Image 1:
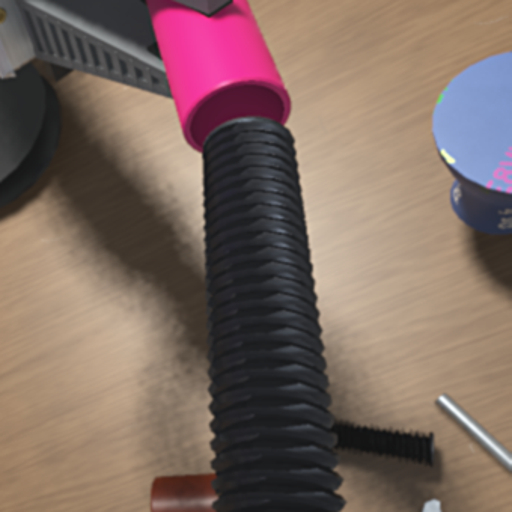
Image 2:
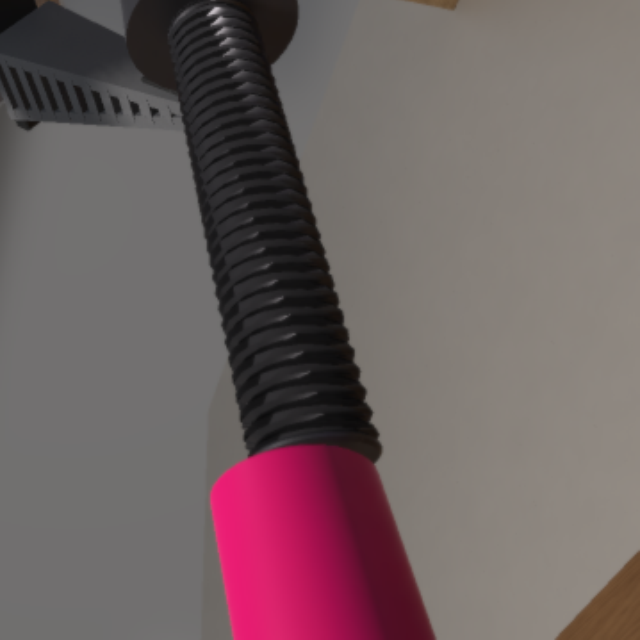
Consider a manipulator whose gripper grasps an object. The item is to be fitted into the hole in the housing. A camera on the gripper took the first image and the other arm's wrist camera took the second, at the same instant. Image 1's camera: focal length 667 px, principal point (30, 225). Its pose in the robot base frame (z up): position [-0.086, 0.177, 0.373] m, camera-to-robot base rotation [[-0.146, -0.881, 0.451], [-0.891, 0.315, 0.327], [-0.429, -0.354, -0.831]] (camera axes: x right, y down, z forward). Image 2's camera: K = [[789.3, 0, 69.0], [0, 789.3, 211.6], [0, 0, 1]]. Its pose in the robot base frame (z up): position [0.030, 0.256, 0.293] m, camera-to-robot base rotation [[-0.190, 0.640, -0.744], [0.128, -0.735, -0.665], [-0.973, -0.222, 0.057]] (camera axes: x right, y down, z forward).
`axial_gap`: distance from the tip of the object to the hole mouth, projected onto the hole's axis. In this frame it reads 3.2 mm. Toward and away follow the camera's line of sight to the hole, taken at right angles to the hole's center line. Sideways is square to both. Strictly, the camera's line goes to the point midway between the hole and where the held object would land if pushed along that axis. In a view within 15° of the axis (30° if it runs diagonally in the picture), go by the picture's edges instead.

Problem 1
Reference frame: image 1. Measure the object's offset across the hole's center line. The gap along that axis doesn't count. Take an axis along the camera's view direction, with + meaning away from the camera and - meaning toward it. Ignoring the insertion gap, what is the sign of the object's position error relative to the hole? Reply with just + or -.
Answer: +

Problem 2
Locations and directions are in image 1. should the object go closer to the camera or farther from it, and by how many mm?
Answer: closer to the camera, 3.7 mm

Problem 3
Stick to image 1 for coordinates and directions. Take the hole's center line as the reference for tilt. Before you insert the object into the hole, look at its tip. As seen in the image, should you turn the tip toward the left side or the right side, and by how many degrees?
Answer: The left side, 10 degrees

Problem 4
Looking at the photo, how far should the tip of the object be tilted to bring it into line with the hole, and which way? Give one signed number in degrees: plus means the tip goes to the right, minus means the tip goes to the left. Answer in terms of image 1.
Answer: -10°

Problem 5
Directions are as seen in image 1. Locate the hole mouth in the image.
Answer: (236, 120)

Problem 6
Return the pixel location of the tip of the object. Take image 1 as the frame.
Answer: (247, 146)

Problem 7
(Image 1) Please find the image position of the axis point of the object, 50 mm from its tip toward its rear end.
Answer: (270, 421)

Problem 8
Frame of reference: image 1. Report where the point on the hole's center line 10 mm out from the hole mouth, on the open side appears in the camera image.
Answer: (251, 161)

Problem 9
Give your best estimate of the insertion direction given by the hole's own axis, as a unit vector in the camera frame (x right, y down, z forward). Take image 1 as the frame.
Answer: [-0.05, -0.78, 0.62]

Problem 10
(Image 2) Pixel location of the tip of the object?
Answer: (316, 464)

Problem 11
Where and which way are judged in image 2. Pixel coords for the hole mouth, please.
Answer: (292, 487)

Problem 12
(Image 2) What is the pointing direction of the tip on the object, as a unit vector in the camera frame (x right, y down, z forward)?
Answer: [0.05, 0.79, -0.61]

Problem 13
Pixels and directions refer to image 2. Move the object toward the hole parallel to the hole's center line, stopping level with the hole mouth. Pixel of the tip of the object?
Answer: (323, 489)

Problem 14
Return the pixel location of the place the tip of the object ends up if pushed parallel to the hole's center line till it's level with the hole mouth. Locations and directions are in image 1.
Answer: (242, 133)

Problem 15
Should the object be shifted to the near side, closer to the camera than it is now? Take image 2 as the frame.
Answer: Yes

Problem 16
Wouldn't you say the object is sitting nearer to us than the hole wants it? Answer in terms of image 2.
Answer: No

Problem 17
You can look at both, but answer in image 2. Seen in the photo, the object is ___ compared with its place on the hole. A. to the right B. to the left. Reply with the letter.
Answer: A

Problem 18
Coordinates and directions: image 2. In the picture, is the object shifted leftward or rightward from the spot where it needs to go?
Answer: It's shifted rightward.
